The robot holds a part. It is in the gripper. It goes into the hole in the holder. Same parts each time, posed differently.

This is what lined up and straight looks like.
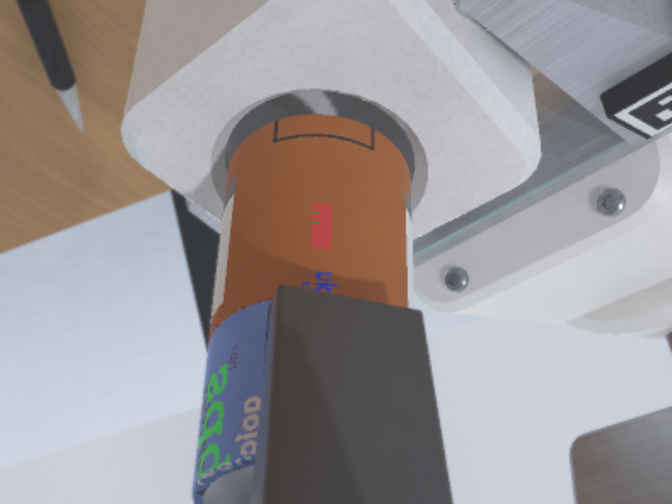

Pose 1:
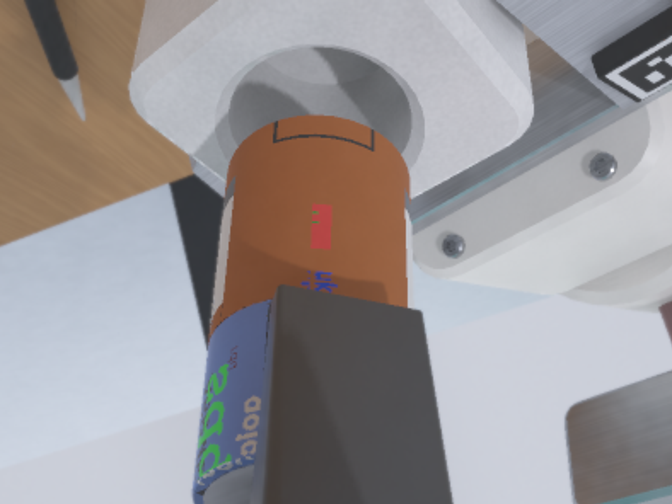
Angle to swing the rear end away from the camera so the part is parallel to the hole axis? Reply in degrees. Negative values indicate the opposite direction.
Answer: 0
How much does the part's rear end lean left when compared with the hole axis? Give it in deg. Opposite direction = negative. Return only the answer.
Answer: 0
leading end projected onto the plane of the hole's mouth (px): (320, 133)

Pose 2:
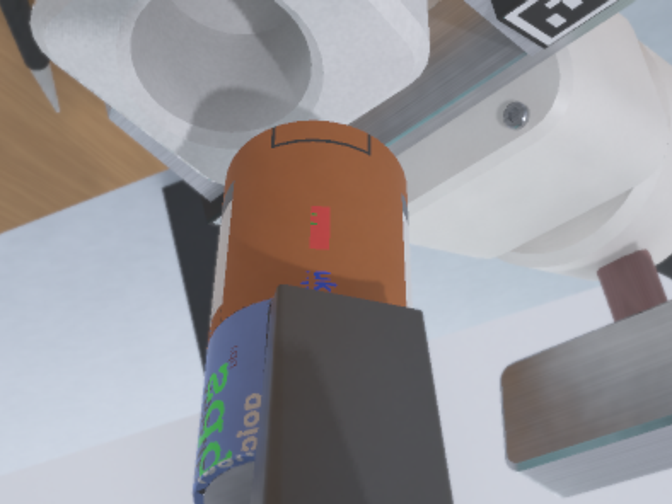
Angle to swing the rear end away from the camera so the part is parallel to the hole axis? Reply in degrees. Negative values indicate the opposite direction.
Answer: 1
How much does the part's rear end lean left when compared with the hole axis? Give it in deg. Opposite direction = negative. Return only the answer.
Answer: 0
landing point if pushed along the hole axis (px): (320, 94)

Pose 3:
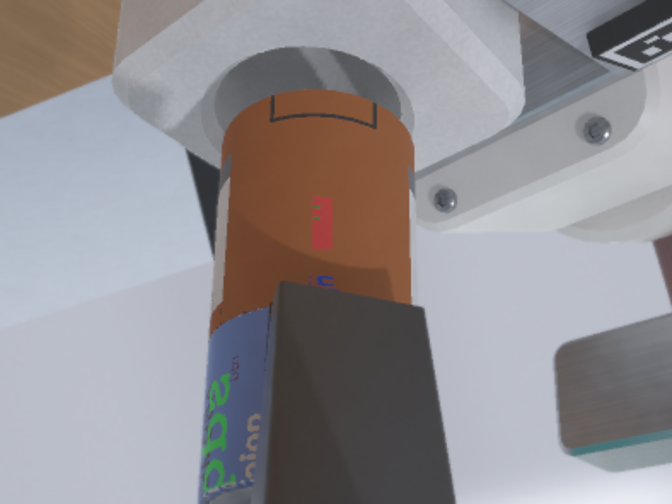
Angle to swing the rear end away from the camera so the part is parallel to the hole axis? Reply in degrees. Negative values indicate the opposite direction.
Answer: 0
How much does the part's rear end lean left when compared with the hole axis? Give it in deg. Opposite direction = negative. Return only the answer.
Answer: 0
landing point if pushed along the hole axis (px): (319, 96)

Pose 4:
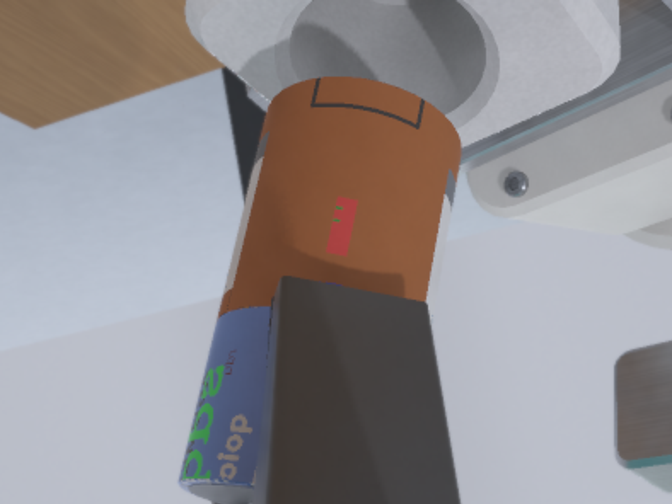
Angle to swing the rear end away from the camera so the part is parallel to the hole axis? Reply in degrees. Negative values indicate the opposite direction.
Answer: -9
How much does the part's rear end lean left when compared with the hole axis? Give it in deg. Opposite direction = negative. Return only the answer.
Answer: 5
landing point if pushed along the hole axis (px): (371, 62)

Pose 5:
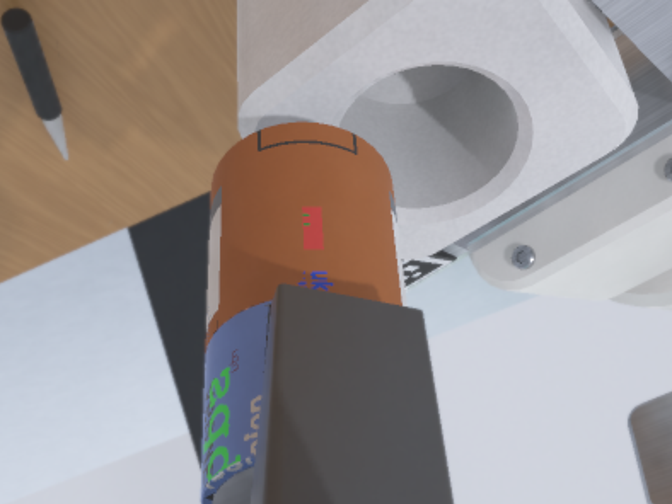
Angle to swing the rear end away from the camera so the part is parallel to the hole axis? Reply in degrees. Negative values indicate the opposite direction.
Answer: 1
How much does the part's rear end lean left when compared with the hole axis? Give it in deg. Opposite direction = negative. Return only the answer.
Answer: 1
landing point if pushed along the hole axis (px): (300, 161)
